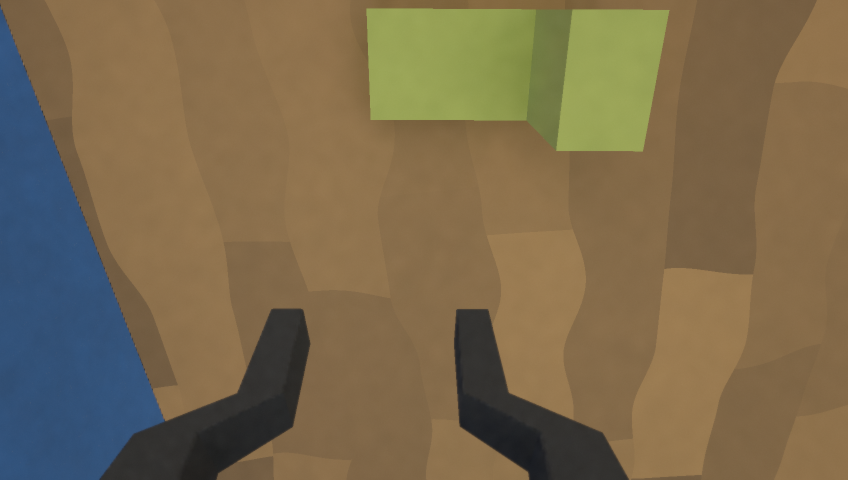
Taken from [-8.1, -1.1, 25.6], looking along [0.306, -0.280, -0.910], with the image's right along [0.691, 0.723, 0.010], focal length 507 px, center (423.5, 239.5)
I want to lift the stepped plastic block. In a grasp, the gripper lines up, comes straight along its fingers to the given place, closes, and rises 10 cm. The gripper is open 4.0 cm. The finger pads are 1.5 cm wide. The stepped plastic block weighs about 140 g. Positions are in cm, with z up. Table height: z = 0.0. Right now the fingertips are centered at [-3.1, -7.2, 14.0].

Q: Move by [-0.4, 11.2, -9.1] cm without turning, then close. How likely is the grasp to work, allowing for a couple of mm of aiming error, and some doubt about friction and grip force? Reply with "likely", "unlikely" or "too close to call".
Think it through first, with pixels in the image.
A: Open fingertips: [547, 2] and [655, 2]
Their height above the table: 4.9 cm
Way in: clear.
The fingers overlap it by 2.4 cm from their tips.
Width at the pads: 3.2 cm
Once gripped, the pads press on it head-on.
Weight: about 140 g
Center of mass: [537, 70]
The pads can hold that.
Answer: likely

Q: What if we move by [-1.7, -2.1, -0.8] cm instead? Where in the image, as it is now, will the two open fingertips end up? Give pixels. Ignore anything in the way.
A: [219, 319] and [359, 319]

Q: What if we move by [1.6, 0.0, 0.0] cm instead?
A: [349, 361] and [492, 361]
